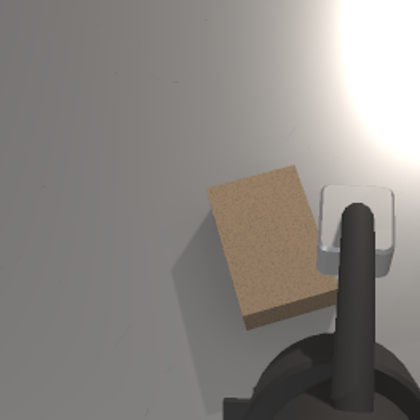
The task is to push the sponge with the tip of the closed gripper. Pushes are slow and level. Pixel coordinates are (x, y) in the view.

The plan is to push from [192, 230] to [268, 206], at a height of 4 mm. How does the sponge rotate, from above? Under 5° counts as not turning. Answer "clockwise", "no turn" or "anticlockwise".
clockwise
